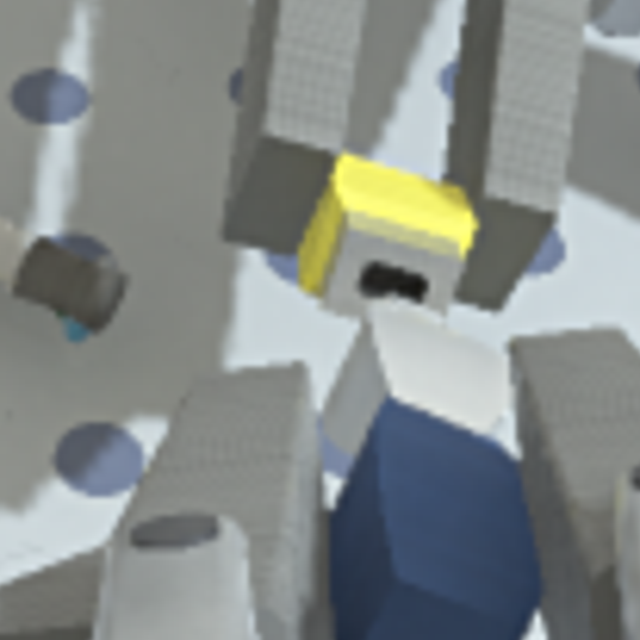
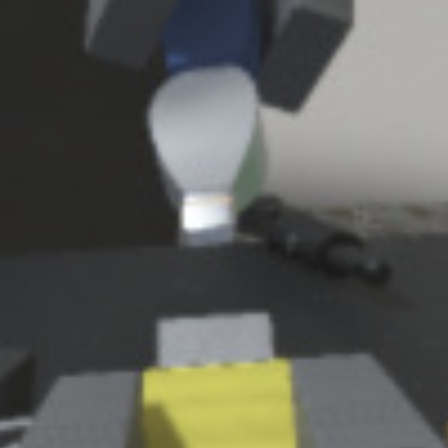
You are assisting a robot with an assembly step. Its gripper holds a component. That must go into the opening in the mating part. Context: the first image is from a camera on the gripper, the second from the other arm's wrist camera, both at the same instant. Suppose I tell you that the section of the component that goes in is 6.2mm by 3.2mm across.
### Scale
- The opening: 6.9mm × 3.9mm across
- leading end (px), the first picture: (411, 317)
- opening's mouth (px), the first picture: (393, 285)
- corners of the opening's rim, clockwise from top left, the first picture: (365, 257), (432, 277), (420, 313), (353, 294)
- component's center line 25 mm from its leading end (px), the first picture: (421, 428)
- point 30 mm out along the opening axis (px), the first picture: (416, 398)
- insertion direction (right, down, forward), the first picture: [-0.08, -0.39, 0.92]
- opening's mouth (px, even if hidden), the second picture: (216, 344)
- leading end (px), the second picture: (210, 235)
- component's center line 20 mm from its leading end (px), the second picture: (210, 130)
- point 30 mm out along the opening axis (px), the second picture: (206, 166)
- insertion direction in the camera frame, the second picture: [0.05, 0.78, -0.62]
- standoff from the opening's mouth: 15.3 mm
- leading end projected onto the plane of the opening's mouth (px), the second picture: (215, 331)
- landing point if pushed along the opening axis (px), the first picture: (399, 265)
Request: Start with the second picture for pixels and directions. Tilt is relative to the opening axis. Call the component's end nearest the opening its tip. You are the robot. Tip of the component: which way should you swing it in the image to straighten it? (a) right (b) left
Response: a
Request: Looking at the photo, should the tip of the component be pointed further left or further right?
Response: It should be pointed further right.
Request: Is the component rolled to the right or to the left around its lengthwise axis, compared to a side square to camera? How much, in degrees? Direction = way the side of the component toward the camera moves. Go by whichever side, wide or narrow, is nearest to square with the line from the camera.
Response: Can't tell exactly from this view: somewhere between 18.0° left and 10.0° right. A closer look or another angle would help.
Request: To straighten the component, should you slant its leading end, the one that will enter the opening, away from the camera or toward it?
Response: away
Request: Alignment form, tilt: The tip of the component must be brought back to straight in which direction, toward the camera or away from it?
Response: The tip must be brought back 1.9° away from the camera.
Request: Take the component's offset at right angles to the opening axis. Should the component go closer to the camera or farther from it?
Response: Farther
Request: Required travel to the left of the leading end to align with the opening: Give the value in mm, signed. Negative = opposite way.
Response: 0.0
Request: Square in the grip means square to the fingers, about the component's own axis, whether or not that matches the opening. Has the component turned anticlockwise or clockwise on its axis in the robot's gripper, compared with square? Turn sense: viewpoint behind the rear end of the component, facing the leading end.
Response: clockwise
